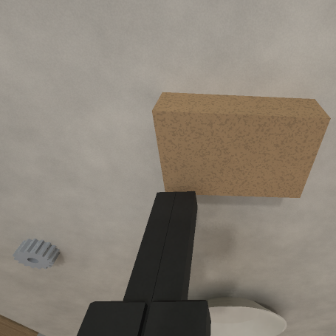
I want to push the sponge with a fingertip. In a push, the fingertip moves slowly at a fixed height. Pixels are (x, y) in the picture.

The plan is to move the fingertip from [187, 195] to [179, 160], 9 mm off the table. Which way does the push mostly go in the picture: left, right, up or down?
up

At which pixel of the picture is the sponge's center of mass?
[236, 148]

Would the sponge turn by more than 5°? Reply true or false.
true
